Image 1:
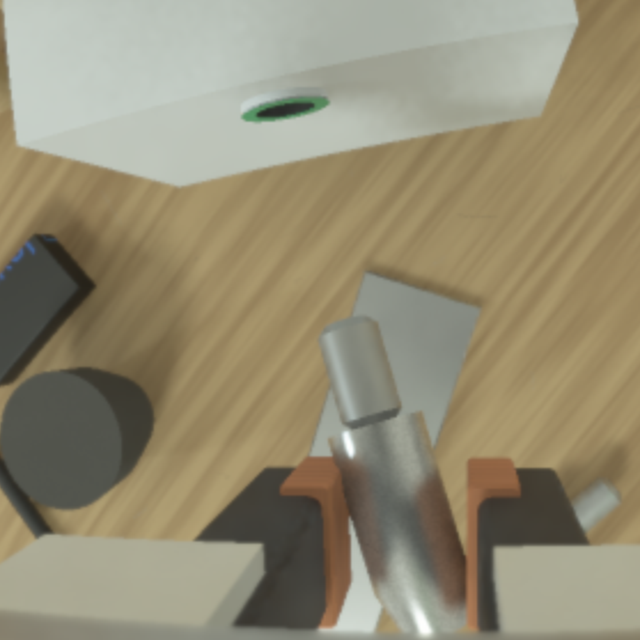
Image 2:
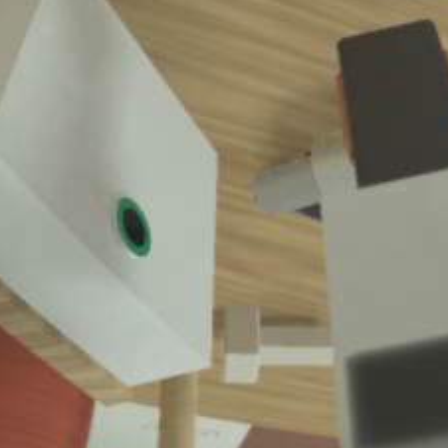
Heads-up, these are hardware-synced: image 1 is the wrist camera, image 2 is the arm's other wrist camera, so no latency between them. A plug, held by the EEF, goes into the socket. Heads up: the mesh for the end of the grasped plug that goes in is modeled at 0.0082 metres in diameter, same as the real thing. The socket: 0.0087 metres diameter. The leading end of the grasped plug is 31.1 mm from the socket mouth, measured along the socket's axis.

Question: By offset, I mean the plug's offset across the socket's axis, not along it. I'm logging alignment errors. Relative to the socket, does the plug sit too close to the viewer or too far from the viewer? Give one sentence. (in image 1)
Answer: It sits too close to the viewer.
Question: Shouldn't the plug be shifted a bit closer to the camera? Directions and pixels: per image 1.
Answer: No
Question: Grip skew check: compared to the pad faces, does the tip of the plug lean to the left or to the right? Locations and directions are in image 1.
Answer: Left
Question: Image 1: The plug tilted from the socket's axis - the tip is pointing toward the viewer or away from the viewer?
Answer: Away
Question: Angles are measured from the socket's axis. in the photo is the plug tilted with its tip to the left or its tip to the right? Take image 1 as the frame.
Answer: left
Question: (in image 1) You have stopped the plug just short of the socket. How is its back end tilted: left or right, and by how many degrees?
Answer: Right, 5°
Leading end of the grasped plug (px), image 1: [345, 321]
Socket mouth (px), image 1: [285, 110]
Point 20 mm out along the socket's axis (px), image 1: [308, 246]
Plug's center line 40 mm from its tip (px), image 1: [431, 613]
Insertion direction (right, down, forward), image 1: [-0.17, -0.98, -0.11]
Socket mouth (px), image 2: [134, 227]
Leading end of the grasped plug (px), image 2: [262, 195]
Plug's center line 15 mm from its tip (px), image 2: [335, 172]
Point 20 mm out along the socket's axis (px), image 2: [220, 197]
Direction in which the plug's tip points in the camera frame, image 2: [-0.84, 0.32, 0.43]
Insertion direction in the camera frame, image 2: [-0.90, 0.34, 0.25]
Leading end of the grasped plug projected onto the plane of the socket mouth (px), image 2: [117, 245]
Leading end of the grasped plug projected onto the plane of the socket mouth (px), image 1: [305, 92]
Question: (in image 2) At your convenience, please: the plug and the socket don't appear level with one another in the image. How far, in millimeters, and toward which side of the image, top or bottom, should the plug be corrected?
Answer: Toward the top, 2 mm
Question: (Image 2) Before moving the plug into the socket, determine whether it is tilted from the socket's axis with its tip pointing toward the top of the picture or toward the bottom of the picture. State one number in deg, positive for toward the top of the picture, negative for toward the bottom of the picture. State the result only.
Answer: 1
